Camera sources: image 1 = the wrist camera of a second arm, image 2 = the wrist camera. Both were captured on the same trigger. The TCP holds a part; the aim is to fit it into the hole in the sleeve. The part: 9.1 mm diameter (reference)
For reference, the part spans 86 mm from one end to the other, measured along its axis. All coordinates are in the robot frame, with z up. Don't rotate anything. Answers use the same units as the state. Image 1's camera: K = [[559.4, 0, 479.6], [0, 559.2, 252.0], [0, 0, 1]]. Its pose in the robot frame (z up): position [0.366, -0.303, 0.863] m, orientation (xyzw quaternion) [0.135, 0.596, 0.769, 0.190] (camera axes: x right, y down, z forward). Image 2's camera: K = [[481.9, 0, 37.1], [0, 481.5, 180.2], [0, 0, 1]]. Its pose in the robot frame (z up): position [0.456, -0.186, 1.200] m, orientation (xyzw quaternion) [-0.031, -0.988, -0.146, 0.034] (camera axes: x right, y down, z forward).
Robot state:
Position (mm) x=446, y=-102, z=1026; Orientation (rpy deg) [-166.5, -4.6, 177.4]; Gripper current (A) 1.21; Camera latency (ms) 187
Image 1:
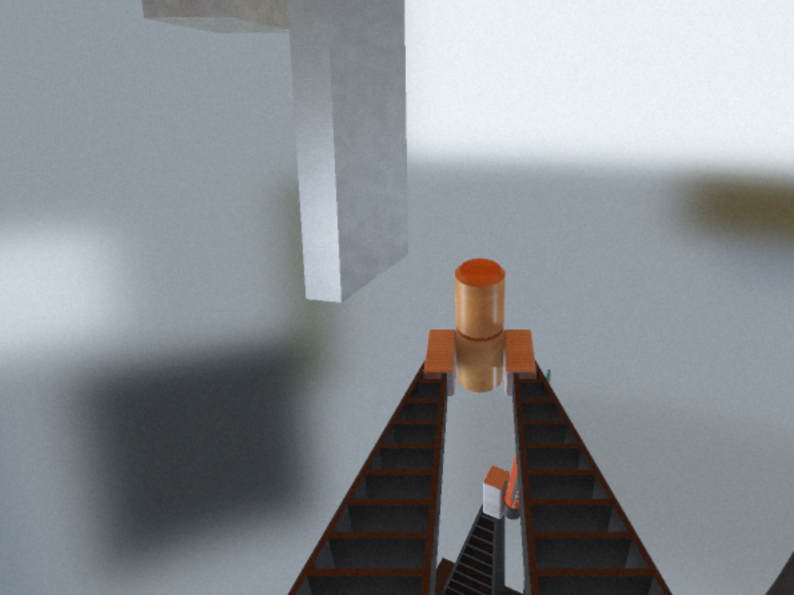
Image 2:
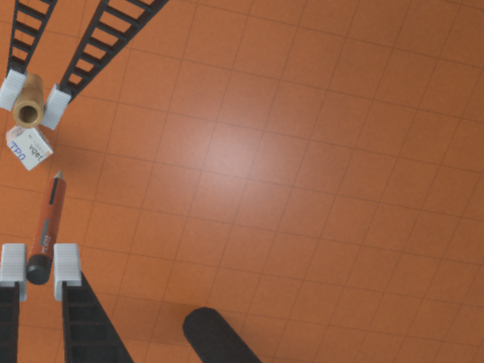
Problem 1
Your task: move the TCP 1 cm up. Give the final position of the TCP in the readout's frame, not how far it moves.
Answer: x=446, y=-102, z=1036
